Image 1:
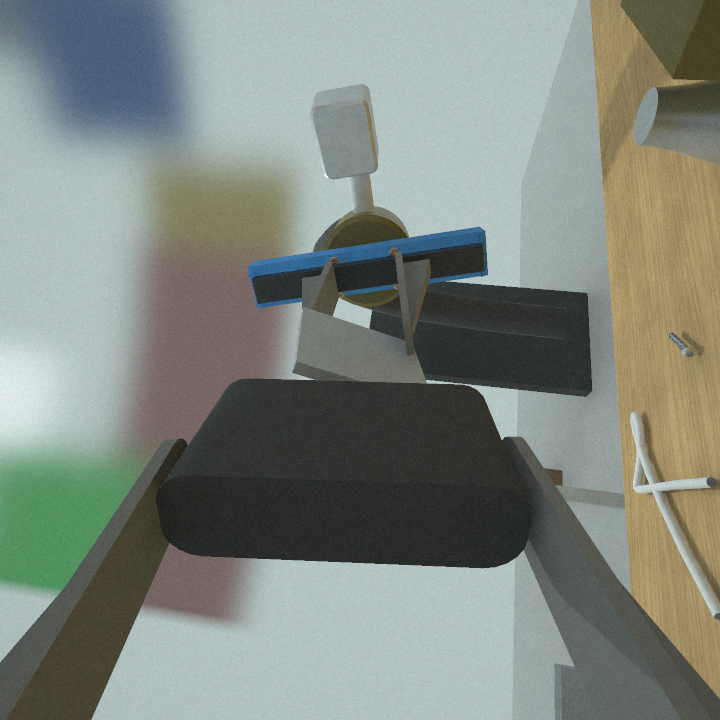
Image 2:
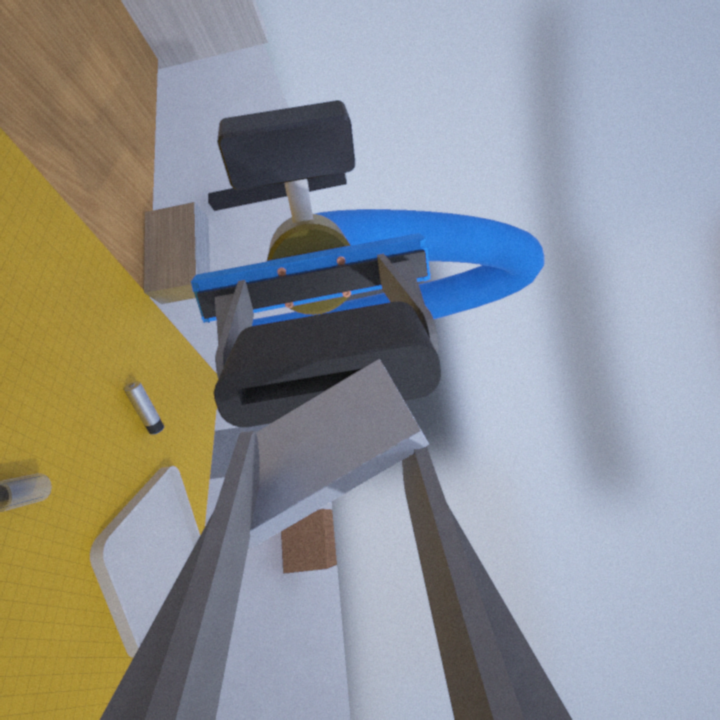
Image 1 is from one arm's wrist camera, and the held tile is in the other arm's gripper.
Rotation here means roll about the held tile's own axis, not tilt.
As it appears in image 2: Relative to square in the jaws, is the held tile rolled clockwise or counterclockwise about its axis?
counterclockwise
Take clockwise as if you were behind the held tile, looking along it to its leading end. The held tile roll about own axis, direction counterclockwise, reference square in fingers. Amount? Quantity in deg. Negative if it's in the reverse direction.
+30
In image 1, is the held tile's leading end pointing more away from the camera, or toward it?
toward
